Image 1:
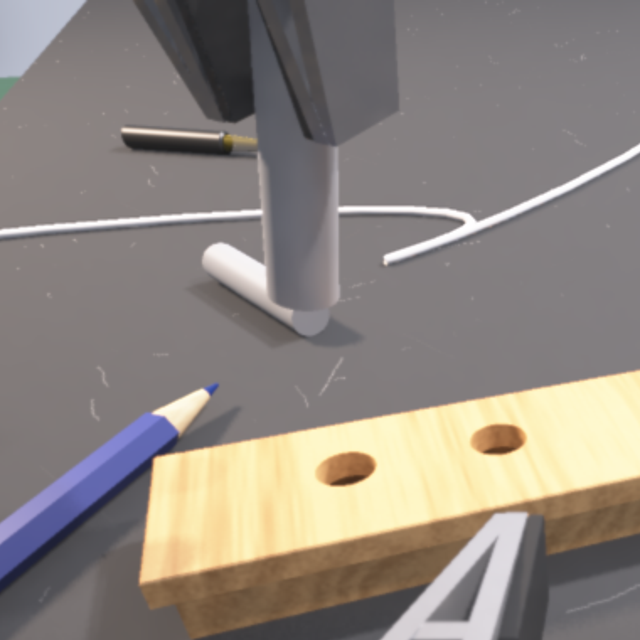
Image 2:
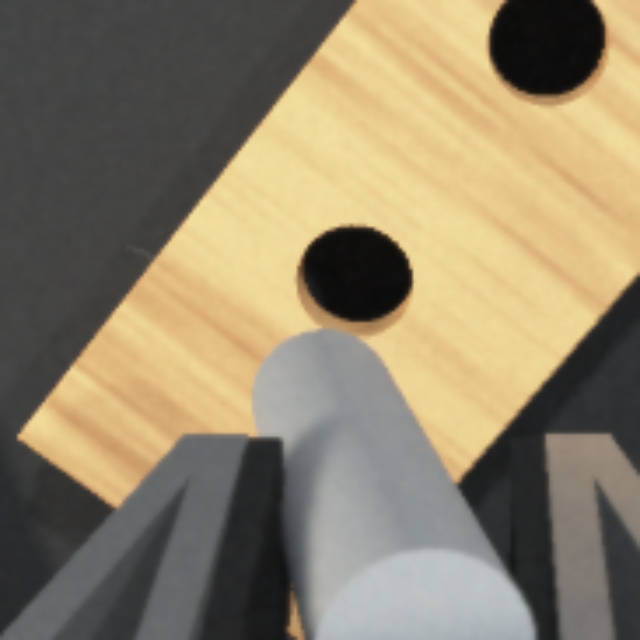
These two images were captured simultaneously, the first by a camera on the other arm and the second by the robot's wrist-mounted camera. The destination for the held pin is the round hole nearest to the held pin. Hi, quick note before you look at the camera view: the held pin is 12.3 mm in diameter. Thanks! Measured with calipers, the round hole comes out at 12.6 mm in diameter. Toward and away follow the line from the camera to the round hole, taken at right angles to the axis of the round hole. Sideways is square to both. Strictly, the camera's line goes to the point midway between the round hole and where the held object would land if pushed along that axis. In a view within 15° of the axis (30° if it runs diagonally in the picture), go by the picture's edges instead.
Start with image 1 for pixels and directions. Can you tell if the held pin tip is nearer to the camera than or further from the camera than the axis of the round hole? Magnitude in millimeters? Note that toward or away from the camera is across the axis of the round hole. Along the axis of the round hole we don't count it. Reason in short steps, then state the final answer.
Image 1: tip at [303, 294], round hole at [346, 468]
Image 2: tip at [322, 398], round hole at [354, 282]
Let g be the gap along the axis, d the offset away from image 1's camera, and s the offset to the right in image 1
s ≈ 0.0 mm
In image 1 it looks 32.5 mm out along the axis: 0.83 g + 0.56 d = 32.5
In image 2 it looks 0.0 mm across the axis (right is positive): -0.93 d + 0.36 s = 0.0
Solving: g = 39.2 mm, d = 0.0 mm
Answer: 0.0 mm
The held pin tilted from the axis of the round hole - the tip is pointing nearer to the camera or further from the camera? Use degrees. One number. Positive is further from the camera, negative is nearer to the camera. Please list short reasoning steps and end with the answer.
If it were straight, the held pin would be seen about 67° from end-on
It's seen about 62° from end-on
Its back end leans 67 - 62 = 5° nearer to the camera, so its tip points further from the camera
Answer: +5
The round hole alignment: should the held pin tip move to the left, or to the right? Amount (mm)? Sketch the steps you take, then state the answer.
Tip at [303, 294], round hole at [346, 468]
Gap along the axis ≈ 39.3 mm
Pushed straight in, it lands at [345, 468]
Its miss has a component of 0.1 px to the left
Scale that way ≈ 5.03 px/mm
Offset = 0.1 / 5.03 = 0.0 mm
Answer: 0.0 mm
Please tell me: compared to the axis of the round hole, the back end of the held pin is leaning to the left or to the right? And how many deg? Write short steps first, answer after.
Tip at [303, 294]
20 mm back along its center line: [299, 187]
If it were straight, that would be at [276, 183]
The difference has a component of 21.8 px to the right
At about 6.3 px/mm, that's 21.8 / 6.3 = 3.5 mm
Its back end leans asin(3.5 / 20) = 10° that way, so its tip points to the left
Answer: Right, 10°
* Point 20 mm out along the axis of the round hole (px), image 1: [325, 386]
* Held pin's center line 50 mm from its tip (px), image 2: [402, 599]
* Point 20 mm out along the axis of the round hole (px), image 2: [340, 335]
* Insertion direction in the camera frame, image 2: [0.00, -0.31, 0.95]
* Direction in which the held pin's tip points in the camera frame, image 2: [-0.18, -0.22, 0.96]
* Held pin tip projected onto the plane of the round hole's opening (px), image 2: [354, 282]
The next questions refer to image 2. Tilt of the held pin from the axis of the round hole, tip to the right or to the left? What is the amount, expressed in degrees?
Left, 9°
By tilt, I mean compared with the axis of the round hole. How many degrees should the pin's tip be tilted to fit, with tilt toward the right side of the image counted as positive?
9°
